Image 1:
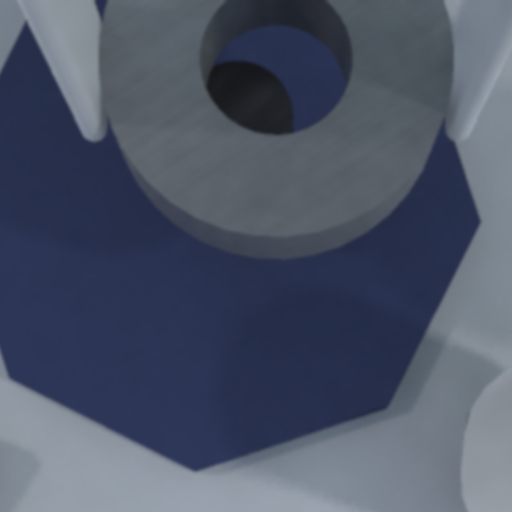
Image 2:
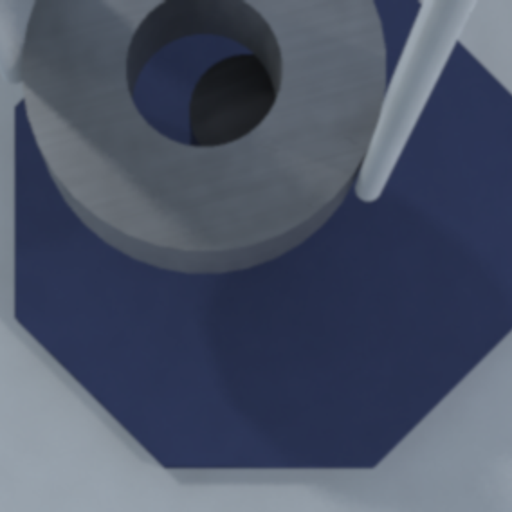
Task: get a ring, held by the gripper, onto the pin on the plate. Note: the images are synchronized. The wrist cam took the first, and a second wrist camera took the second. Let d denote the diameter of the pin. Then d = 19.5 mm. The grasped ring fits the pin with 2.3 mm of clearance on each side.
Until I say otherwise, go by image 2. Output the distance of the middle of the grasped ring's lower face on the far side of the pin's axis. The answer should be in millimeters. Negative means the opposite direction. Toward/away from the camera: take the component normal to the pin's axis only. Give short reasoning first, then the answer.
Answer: Image 2: bottom at (204, 106), pin at (246, 111)
Image 1: bottom at (276, 95), pin at (237, 116)
Let g be the gap along the axis, d the offset away from image 2's camera, and s the offset to the right in image 2
s ≈ -7.2 mm
In image 2 it looks 0.1 mm out along the axis: 0.48 g + 0.87 d + 0.04 s = 0.1
In image 1 it looks 2.5 mm out along the axis: 0.48 g - 0.87 d - 0.16 s = 2.5
Solving: g = 1.8 mm, d = -0.6 mm
Final answer: -0.6

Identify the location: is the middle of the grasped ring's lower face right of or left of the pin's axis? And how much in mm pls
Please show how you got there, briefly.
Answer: Bottom at (204, 106), pin at (246, 111)
Gap along the axis ≈ 1.9 mm
Pushed straight on, it lands at (204, 112)
Its miss has a component of 42.2 px left
Scale that way ≈ 5.88 px/mm
Offset = 42.2 / 5.88 = 7.2 mm
Final answer: left, 7.2 mm
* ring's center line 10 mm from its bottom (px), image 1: (276, 60)
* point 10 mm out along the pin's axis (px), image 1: (234, 83)
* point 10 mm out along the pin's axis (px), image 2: (249, 76)
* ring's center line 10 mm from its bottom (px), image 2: (204, 70)
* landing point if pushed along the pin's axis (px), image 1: (276, 102)
